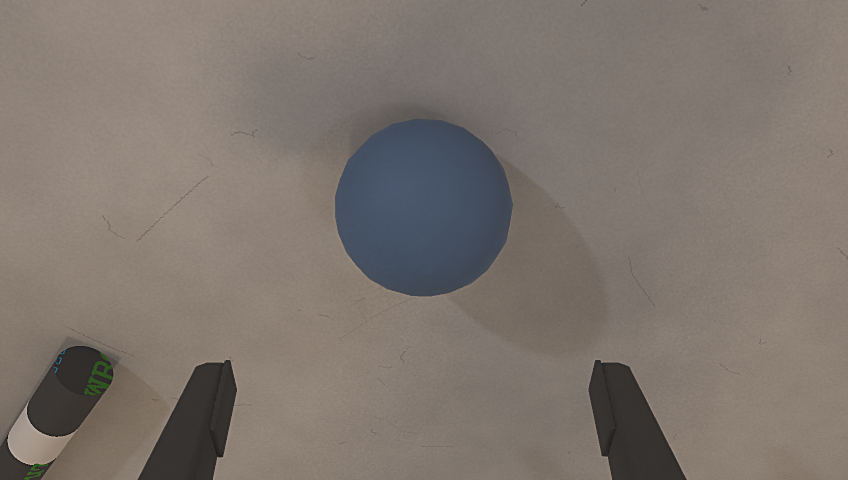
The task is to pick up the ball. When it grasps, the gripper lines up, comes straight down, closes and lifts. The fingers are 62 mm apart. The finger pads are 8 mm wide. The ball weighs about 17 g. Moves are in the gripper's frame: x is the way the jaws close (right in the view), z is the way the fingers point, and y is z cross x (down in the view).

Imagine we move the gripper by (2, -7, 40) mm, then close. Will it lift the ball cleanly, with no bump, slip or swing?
Yes
